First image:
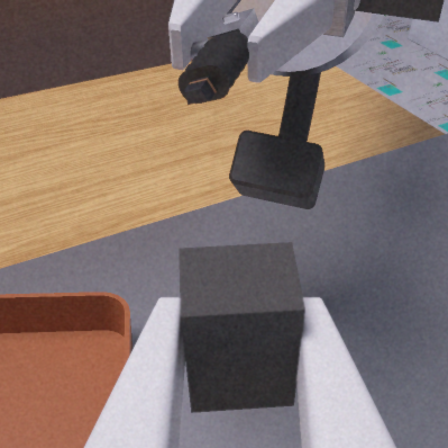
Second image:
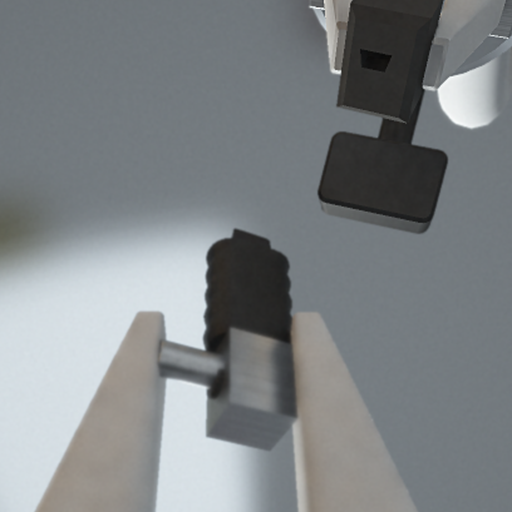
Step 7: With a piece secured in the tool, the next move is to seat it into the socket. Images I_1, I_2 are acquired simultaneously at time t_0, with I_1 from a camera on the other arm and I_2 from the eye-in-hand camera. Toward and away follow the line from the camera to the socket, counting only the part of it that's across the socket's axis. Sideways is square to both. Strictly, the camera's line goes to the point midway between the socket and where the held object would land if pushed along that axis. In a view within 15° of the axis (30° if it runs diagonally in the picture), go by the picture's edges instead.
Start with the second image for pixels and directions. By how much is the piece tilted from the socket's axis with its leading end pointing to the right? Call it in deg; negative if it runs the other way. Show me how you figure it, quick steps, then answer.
Leading end at [247, 239]
30 mm back along its center line: [250, 383]
If it were straight, that would be at [166, 369]
The difference has a component of 78.0 px to the right
At about 7.2 px/mm, that's 78.0 / 7.2 = 10.8 mm
Its back end leans asin(10.8 / 30) = 21° that way, so its leading end points to the left
So: -21
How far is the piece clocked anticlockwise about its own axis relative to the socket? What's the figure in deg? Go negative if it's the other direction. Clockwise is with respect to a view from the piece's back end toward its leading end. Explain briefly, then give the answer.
Across its leading end, its midline runs from [232, 234] to [262, 244]
Matched to the socket, that would run from [230, 239] to [264, 239]
So it's rolled about 22° clockwise
So: -22
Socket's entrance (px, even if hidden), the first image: [228, 298]
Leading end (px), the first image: [195, 96]
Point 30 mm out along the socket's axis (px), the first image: [218, 190]
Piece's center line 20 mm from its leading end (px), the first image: [223, 57]
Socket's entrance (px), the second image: [374, 61]
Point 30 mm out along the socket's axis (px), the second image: [332, 131]
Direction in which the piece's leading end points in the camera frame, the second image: [0.00, -0.77, 0.64]
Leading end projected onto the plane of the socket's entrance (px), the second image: [357, 63]
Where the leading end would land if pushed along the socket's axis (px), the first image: [207, 294]
